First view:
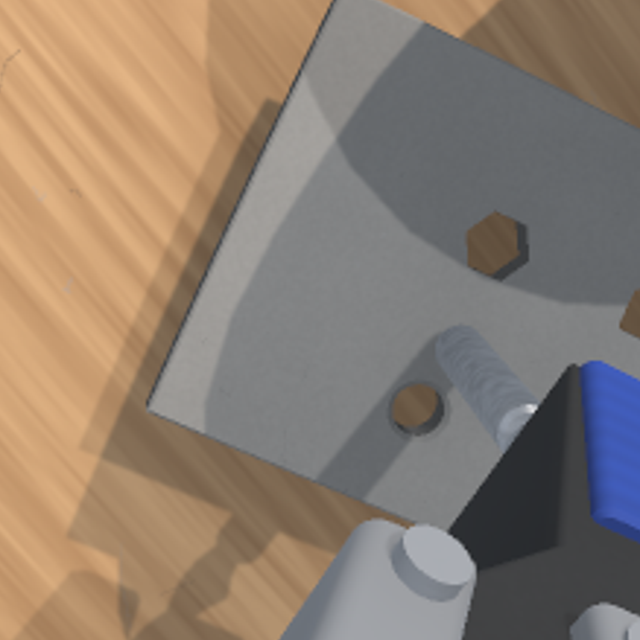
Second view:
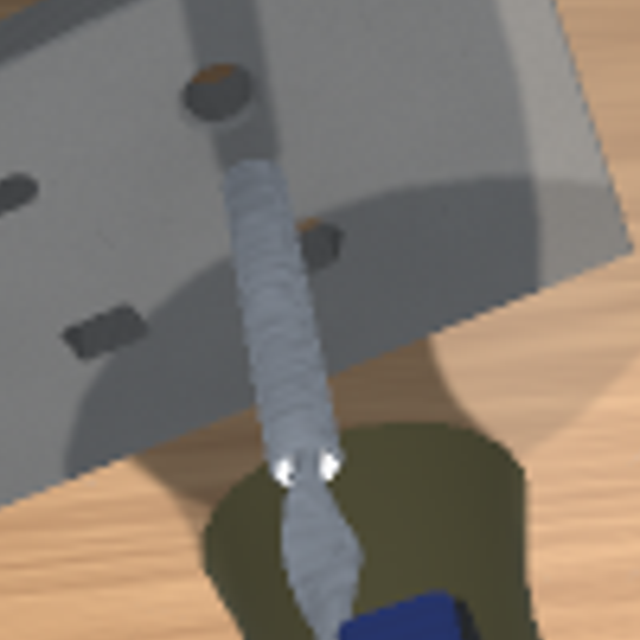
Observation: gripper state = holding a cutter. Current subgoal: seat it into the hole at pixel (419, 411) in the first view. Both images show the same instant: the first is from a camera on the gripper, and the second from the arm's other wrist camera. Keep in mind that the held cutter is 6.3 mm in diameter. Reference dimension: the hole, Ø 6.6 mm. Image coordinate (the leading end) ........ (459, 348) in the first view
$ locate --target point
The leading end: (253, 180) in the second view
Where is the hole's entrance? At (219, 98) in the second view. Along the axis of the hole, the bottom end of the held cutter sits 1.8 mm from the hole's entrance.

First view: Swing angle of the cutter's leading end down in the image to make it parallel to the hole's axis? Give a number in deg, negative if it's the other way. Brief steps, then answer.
Leading end at (459, 348)
30 mm back along its center line: (514, 418)
If it were straight, that would be at (514, 398)
The difference has a component of 19.7 px down in the image
At about 9.3 px/mm, that's 19.7 / 9.3 = 2.1 mm
Its back end leans asin(2.1 / 30) = 4° that way, so its leading end points up in the image
Final answer: 4
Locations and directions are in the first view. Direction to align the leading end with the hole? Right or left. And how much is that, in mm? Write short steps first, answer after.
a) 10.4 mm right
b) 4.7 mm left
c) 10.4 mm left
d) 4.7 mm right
Leading end at (459, 348), hole at (419, 411)
Gap along the axis ≈ 1.8 mm
Pushed straight in, it lands at (456, 345)
Its miss has a component of 37.2 px right
Scale that way ≈ 7.93 px/mm
Offset = 37.2 / 7.93 = 4.7 mm
Final answer: b
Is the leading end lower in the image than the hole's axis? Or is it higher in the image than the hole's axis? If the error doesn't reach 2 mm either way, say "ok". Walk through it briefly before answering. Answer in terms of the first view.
Leading end at (459, 348), hole at (419, 411)
Gap along the axis ≈ 1.8 mm
Pushed straight in, it lands at (456, 345)
Its miss has a component of 64.1 px up in the image
Scale that way ≈ 7.86 px/mm
Offset = 64.1 / 7.86 = 8.2 mm
Final answer: Higher
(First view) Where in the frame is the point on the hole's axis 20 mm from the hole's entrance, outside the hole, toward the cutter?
(449, 449)
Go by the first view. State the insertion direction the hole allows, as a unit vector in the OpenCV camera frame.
[-0.20, -0.18, 0.96]
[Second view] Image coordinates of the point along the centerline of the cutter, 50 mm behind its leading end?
(330, 600)
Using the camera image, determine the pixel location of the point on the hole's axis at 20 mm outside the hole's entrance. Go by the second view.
(257, 253)
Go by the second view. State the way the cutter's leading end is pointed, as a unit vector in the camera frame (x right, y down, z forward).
[-0.10, -0.80, 0.59]
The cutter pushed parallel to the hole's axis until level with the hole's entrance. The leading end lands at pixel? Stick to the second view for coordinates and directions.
(250, 167)
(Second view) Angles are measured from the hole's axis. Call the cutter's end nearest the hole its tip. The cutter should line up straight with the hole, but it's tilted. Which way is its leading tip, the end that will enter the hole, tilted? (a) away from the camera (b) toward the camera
a
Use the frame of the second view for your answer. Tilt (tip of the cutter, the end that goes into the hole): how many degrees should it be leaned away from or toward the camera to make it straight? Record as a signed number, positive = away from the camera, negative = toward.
-3°
